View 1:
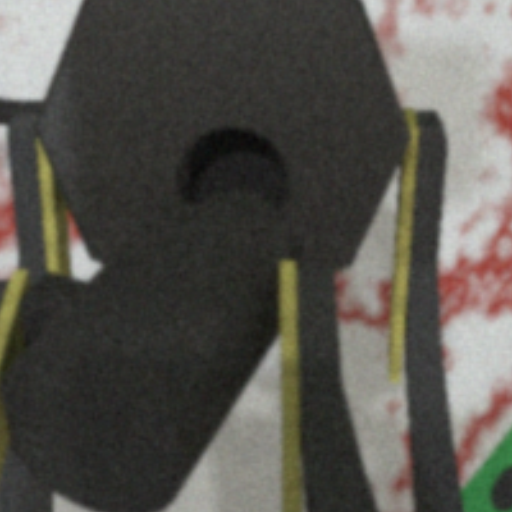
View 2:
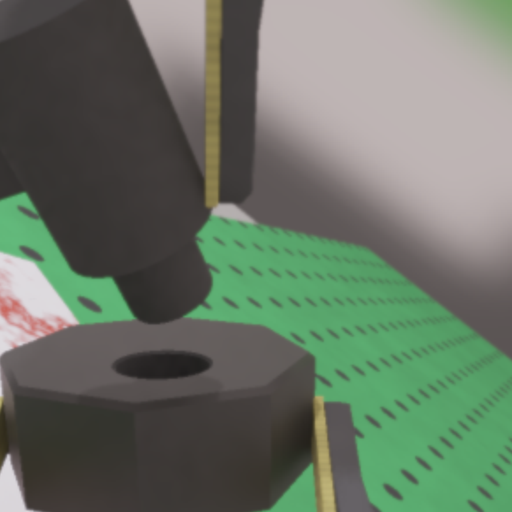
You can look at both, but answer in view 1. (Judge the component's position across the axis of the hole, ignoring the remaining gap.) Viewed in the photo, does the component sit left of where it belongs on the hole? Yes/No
No
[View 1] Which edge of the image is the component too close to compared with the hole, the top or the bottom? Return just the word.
bottom
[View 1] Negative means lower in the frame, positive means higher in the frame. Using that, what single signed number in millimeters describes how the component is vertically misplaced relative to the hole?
-3.7 mm
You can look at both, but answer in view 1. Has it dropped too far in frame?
Yes
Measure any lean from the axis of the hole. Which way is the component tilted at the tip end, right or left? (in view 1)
Right
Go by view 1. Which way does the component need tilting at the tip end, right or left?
Left
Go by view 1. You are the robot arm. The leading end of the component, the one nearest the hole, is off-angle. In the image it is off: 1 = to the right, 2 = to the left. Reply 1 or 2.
1
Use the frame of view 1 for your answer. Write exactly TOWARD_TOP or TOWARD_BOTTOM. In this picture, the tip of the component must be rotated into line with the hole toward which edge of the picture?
TOWARD_BOTTOM
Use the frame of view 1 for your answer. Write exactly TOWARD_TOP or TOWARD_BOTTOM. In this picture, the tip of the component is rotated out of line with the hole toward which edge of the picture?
TOWARD_TOP
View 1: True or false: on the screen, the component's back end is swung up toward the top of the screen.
False
